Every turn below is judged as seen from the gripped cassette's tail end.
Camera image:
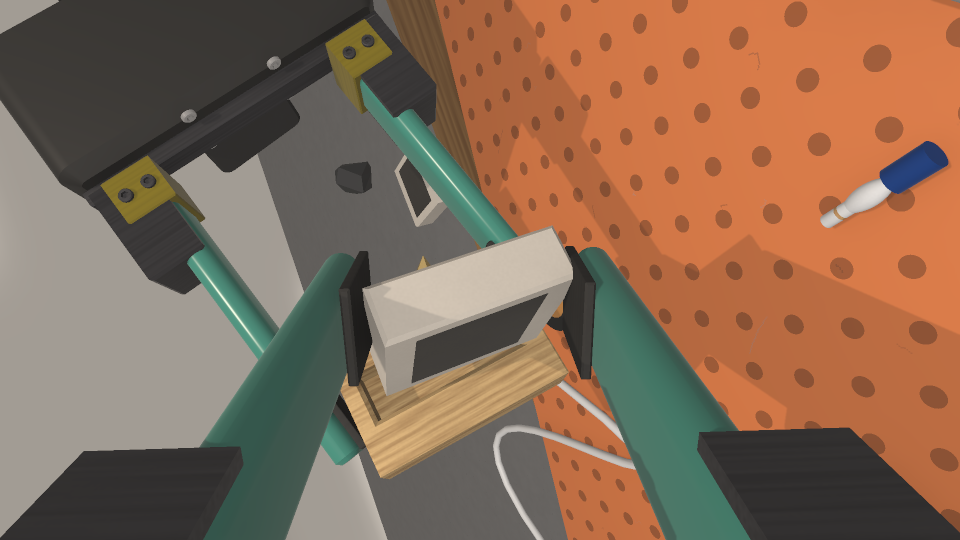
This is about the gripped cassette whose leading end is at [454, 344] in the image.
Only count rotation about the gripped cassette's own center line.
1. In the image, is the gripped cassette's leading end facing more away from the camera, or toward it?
away
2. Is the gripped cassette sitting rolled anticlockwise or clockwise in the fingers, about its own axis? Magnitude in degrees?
22 degrees anticlockwise
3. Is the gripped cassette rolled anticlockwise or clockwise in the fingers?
anticlockwise
